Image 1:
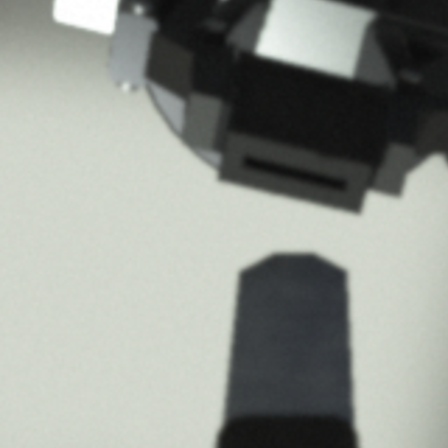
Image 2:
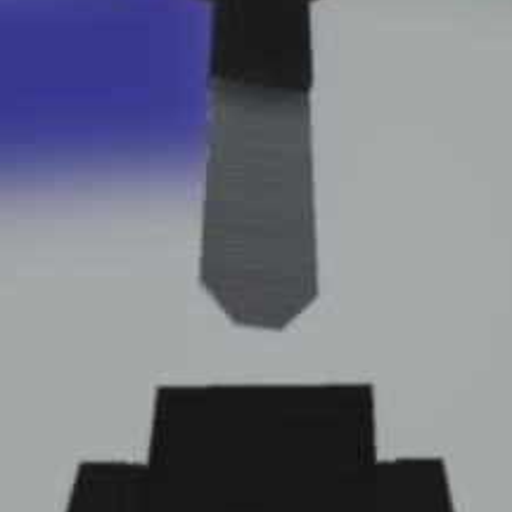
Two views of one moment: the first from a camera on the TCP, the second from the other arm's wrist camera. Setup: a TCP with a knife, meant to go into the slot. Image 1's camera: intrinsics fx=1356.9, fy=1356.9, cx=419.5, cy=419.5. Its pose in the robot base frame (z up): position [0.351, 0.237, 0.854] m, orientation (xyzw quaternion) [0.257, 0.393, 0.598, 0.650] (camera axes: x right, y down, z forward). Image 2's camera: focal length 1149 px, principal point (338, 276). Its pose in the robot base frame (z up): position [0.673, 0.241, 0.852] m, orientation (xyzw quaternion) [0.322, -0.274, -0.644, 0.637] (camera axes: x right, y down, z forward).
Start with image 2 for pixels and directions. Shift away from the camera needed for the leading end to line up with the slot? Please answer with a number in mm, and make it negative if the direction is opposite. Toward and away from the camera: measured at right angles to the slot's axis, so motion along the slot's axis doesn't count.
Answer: -6
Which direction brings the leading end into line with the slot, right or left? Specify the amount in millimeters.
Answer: Right, 2 mm
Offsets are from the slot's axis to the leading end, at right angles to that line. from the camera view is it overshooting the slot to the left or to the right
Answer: to the left
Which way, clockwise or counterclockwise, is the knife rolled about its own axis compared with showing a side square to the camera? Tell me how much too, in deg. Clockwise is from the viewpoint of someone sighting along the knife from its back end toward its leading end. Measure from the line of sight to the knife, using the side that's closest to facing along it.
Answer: Counterclockwise, 11°
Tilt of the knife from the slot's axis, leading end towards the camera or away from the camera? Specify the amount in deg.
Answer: 0°
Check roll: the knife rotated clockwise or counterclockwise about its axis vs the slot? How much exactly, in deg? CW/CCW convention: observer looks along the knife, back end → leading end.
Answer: Counterclockwise, 14°
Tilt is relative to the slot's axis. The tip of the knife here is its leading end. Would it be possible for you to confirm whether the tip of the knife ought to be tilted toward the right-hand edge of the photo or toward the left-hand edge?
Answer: It ought to be tilted toward the left-hand edge.
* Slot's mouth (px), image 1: (295, 173)
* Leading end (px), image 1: (294, 253)
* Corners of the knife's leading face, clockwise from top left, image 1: (274, 251), (313, 251), (313, 254), (274, 255)
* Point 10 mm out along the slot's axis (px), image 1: (292, 194)
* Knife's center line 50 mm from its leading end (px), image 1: (289, 407)
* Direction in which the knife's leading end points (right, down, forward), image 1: [-0.07, -0.52, 0.85]
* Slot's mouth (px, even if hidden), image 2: (266, 408)
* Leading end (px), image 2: (258, 328)
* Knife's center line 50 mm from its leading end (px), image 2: (260, 118)
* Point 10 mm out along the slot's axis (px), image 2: (269, 349)
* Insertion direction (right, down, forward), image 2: [0.02, 0.70, -0.72]
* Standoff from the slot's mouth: 20 mm
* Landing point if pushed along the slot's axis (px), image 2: (253, 438)
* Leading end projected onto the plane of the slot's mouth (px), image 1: (298, 208)
